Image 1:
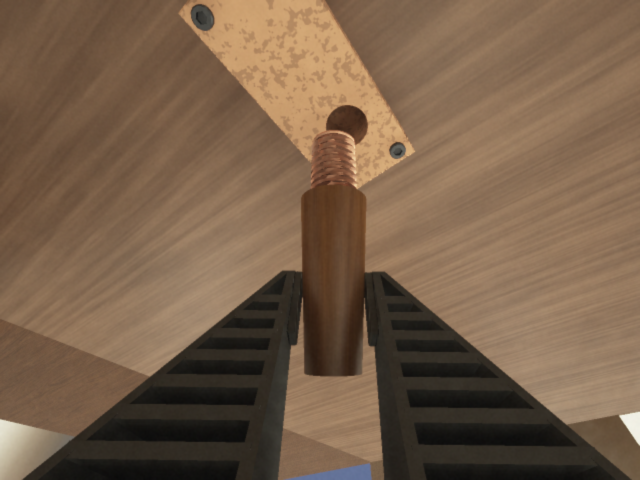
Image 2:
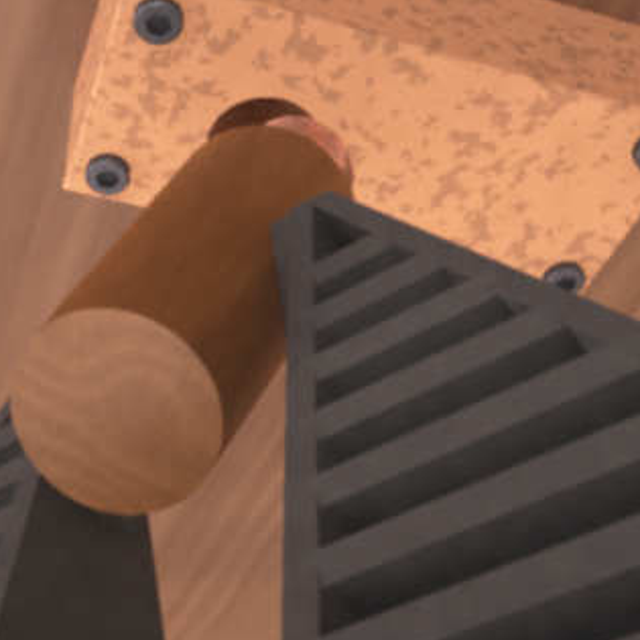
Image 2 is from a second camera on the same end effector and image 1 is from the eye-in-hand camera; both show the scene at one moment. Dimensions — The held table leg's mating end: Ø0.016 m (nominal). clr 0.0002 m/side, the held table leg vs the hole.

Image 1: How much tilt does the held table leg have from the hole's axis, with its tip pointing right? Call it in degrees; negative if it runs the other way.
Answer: 4
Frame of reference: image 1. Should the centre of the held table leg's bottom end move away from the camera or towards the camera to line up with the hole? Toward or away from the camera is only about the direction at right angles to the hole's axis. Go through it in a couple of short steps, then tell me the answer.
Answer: Image 1: tip at (333, 143), hole at (346, 127)
Image 2: tip at (296, 173), hole at (263, 144)
Let g be the gap along the axis, d the offset away from image 1's camera, and s the offset to the right in image 1
s ≈ -5.4 mm
In image 1 it looks 4.8 mm out along the axis: 0.34 g + 0.94 d + 0.06 s = 4.8
In image 2 it looks 4.4 mm out along the axis: 0.6 g - 0.66 d + 0.45 s = 4.4
Solving: g = 12.4 mm, d = 1.0 mm
So: Towards
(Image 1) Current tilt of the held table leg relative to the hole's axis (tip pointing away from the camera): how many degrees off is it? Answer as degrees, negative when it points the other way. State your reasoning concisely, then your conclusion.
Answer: If it were straight, the held table leg would be seen about 23° from end-on
It's seen about 52° from end-on
Its back end leans 52 - 23 = 29° away from the camera, so its tip points towards the camera
So: -29
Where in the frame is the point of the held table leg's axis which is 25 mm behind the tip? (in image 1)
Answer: (333, 206)
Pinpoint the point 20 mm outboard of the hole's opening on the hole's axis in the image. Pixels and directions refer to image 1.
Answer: (349, 148)
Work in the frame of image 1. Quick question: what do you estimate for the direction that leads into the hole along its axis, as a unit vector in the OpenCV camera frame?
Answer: [-0.02, -0.65, 0.76]
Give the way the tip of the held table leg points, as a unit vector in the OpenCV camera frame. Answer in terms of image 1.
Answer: [0.00, -0.94, 0.35]
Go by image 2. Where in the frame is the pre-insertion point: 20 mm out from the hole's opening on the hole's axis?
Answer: (273, 236)
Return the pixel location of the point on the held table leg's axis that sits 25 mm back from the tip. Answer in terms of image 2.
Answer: (258, 223)
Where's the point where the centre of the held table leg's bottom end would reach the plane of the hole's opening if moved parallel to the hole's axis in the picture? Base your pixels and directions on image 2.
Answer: (289, 119)
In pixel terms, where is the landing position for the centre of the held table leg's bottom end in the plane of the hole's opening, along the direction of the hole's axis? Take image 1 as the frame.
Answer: (333, 130)
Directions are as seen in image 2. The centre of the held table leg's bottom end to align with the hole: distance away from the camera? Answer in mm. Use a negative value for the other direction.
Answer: 3.7
